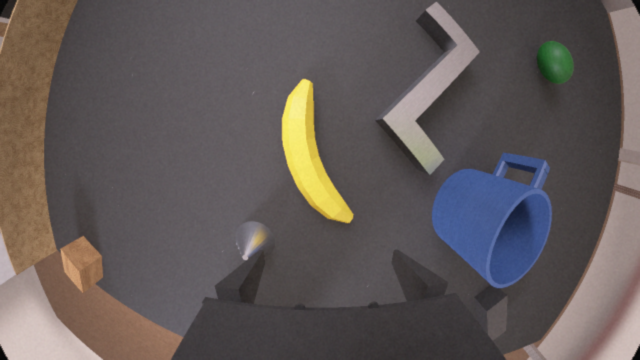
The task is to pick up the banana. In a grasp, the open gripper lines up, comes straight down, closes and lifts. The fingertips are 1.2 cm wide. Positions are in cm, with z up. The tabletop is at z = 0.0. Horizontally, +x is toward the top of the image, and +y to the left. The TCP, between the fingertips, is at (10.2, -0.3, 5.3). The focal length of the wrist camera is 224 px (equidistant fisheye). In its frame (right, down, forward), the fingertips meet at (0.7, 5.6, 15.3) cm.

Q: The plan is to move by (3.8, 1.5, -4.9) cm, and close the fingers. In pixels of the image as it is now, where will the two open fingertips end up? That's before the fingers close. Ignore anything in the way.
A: (256, 189) and (363, 190)

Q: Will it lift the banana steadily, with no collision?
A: Yes.
